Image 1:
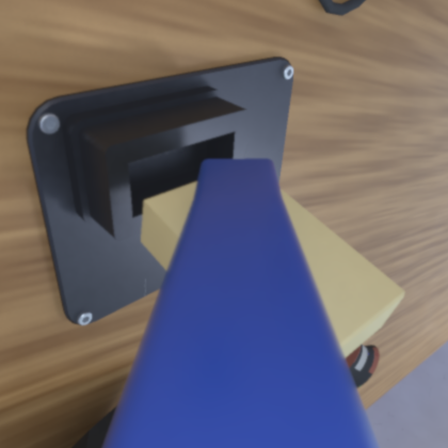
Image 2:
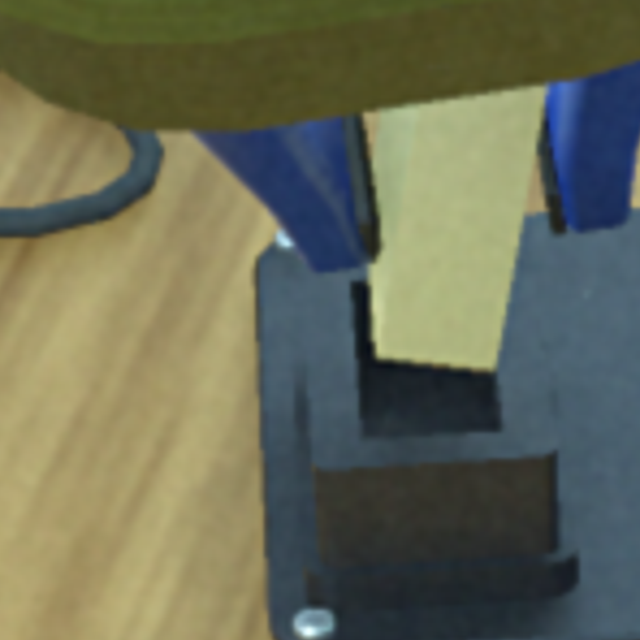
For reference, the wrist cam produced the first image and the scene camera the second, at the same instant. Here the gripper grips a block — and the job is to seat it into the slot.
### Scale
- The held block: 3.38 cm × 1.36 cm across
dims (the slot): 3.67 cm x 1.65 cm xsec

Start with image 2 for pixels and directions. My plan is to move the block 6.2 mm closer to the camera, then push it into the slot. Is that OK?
No. That move goes the wrong way. Swing the block's rear end 12 deg left, pivoting on its leading end. Move the block 6.2 mm farther from the camera. Then push it straight in.
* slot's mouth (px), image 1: [186, 172]
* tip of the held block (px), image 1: [195, 198]
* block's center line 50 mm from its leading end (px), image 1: [337, 334]
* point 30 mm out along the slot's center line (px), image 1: [260, 218]
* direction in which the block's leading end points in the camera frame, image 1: [-0.65, -0.62, 0.45]
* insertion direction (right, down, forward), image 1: [-0.68, -0.46, 0.58]
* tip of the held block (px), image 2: [427, 291]
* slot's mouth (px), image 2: [425, 354]
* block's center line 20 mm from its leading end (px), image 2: [453, 141]
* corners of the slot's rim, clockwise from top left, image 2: [349, 280], [485, 272], [503, 431], [361, 440]
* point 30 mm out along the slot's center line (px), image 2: [411, 131]
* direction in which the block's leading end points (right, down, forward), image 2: [-0.20, 0.80, 0.57]
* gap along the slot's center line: 12.2 mm
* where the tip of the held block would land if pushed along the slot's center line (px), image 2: [432, 381]
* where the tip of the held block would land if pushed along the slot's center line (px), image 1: [168, 180]
